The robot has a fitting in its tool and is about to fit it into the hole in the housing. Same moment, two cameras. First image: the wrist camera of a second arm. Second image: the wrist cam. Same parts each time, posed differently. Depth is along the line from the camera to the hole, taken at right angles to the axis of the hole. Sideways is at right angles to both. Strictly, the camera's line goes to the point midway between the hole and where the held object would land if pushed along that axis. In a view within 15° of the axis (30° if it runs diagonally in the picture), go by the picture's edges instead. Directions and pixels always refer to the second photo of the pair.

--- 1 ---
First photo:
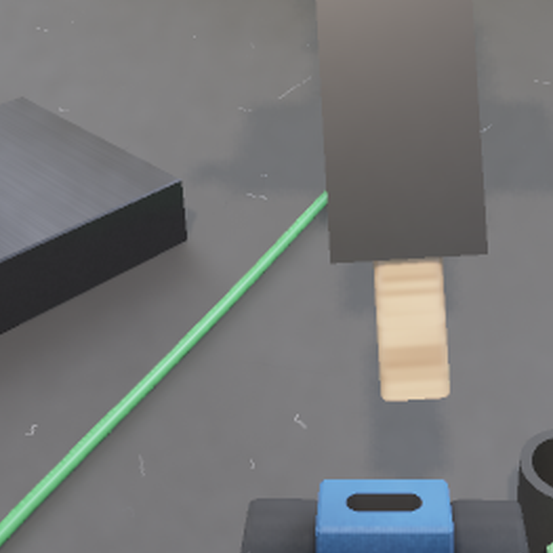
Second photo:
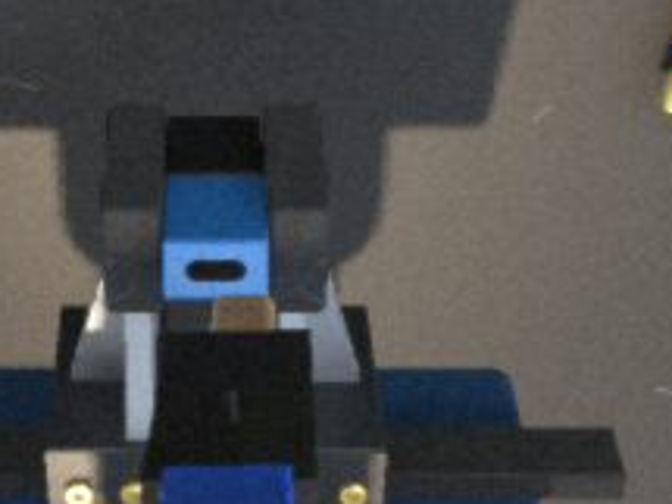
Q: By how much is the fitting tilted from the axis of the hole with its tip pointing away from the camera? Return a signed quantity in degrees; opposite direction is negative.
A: 15
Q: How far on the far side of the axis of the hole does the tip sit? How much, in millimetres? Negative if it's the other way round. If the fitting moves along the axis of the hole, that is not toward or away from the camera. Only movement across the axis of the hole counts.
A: -2.5
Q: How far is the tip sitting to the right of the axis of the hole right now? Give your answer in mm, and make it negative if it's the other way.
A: 3.4
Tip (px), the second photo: (243, 303)
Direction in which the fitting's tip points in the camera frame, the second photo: [0.08, -0.18, 0.98]

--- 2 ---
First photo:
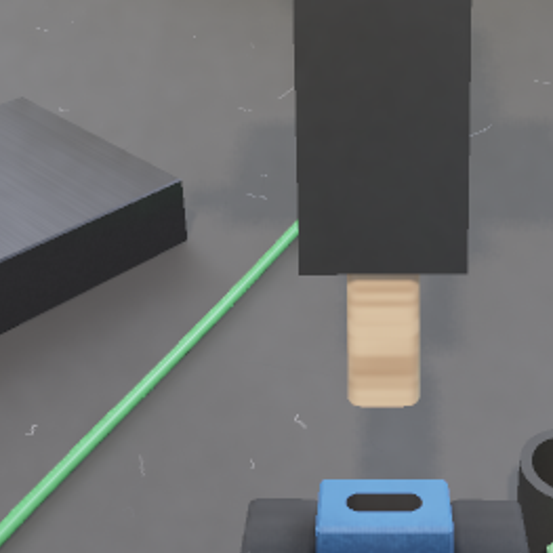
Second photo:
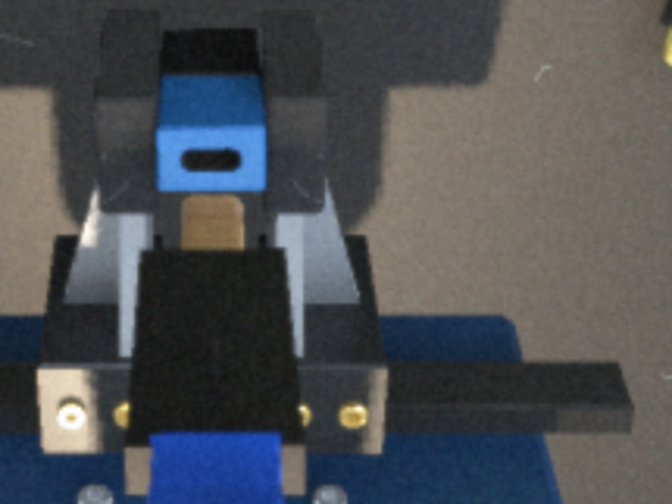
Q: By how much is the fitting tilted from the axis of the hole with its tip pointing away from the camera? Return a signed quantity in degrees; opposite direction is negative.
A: 0
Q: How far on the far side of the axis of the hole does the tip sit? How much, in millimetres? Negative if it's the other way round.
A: 0.0
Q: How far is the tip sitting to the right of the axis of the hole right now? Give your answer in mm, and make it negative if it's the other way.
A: 0.0
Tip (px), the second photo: (211, 204)
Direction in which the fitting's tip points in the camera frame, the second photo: [0.02, -0.36, 0.93]

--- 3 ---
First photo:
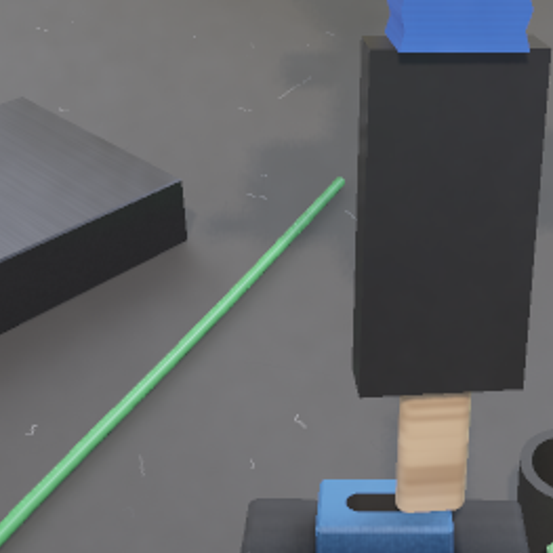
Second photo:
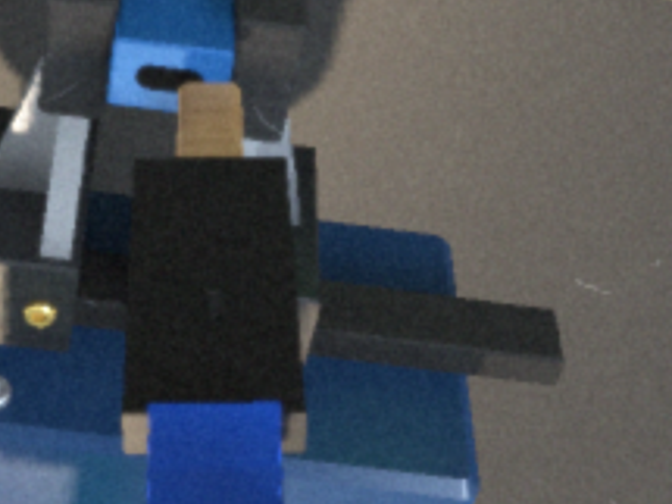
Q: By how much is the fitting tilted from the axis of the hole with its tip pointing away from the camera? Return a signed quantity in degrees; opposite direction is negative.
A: -5
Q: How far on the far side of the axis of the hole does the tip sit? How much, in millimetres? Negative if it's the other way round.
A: 1.1
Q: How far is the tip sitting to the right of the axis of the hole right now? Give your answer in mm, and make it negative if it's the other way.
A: 4.6
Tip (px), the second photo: (209, 91)
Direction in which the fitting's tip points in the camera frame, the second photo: [0.01, -0.57, 0.82]

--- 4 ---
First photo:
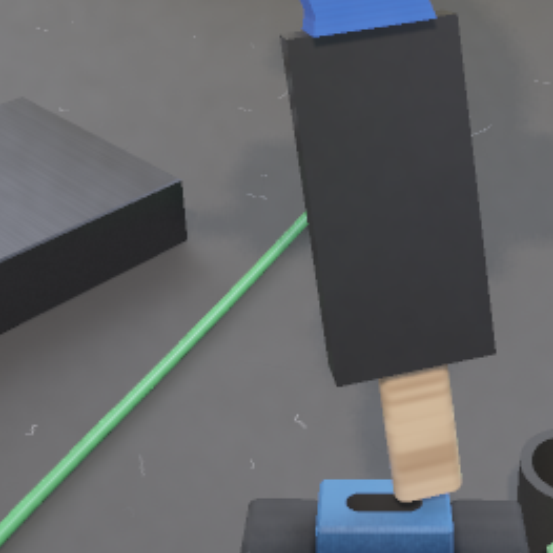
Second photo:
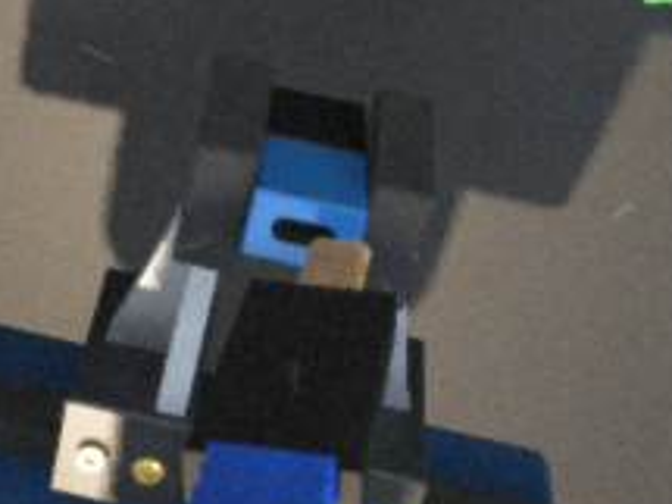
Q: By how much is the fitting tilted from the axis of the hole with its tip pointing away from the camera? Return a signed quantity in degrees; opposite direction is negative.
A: 2
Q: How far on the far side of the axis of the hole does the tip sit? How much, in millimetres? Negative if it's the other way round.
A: 1.0
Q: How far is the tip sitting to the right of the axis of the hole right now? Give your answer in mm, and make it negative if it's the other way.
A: 4.5
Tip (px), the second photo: (340, 249)
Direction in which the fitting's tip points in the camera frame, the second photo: [0.23, -0.28, 0.93]

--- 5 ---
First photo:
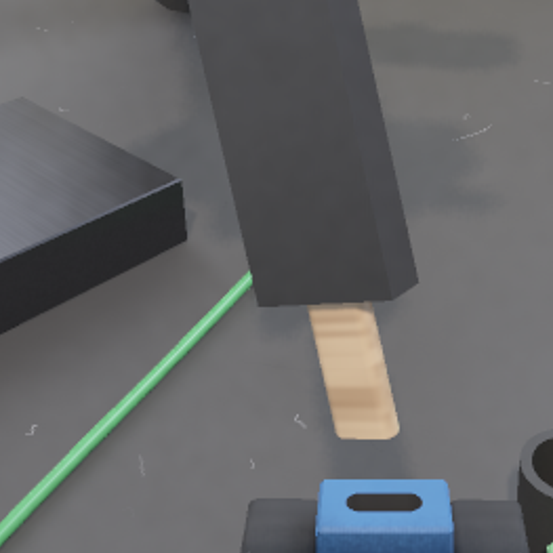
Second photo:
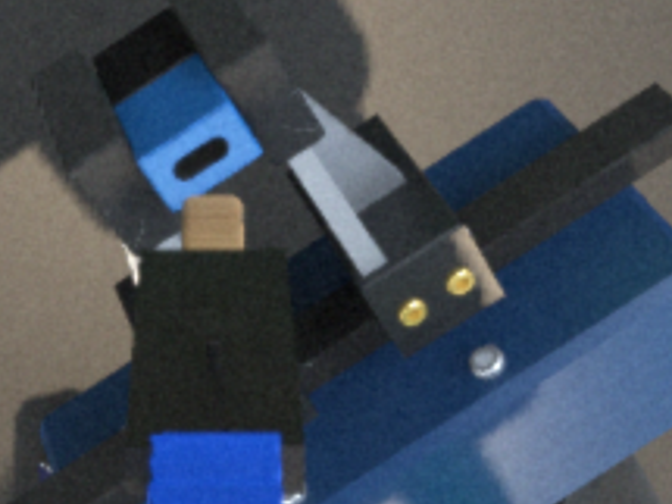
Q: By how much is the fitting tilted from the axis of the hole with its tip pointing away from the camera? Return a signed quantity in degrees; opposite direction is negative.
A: 6
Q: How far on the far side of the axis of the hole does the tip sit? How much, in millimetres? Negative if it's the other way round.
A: 1.3
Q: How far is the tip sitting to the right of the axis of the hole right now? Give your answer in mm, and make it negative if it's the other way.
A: -1.5
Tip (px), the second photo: (211, 204)
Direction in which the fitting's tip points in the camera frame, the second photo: [0.02, -0.36, 0.93]
